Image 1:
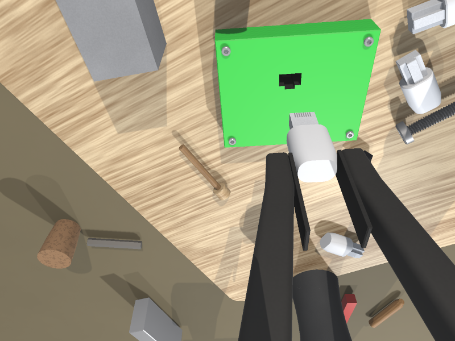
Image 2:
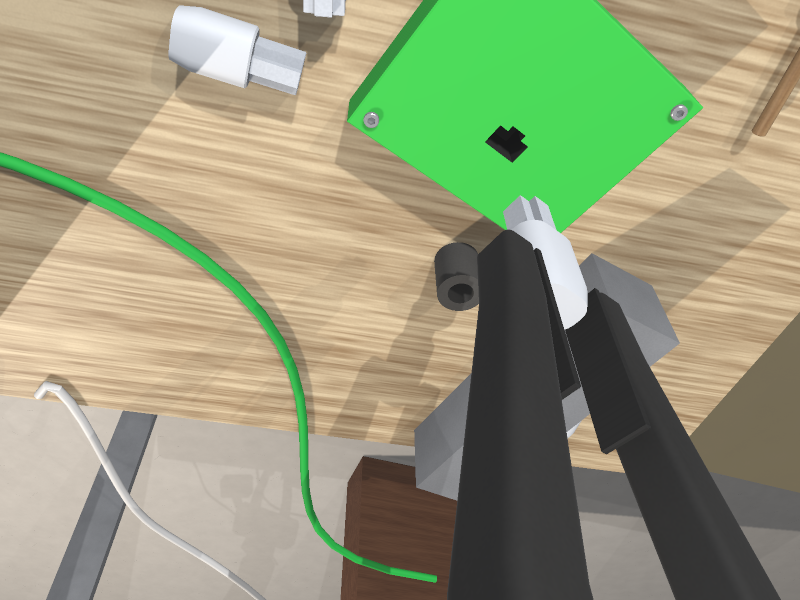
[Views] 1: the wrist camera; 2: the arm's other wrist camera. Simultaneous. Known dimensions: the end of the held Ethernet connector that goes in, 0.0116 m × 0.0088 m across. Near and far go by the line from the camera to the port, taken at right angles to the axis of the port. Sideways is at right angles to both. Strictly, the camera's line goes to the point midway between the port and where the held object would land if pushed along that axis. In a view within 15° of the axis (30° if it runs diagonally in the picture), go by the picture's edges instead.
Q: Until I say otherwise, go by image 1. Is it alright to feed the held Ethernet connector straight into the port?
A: Yes. It's lined up and straight, so guide it straight in.
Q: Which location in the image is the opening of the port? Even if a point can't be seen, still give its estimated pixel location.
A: (290, 79)
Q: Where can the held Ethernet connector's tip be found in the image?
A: (301, 118)
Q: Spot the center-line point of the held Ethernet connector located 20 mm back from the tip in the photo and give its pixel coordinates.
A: (308, 143)
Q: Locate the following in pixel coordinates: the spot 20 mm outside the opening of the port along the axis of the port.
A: (295, 97)
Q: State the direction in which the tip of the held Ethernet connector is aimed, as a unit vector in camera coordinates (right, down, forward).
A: [-0.01, -0.66, 0.75]
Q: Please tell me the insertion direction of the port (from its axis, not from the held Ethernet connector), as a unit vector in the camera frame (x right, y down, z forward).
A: [-0.01, -0.66, 0.75]
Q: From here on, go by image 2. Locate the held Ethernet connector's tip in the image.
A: (526, 213)
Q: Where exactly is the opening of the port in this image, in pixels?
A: (506, 144)
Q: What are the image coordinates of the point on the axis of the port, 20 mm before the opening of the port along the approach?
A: (515, 176)
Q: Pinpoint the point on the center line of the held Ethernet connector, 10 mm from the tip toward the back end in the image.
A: (532, 235)
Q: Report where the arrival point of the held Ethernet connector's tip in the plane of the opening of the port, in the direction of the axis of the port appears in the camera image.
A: (506, 145)
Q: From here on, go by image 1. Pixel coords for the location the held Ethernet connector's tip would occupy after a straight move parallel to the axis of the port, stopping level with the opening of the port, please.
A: (289, 79)
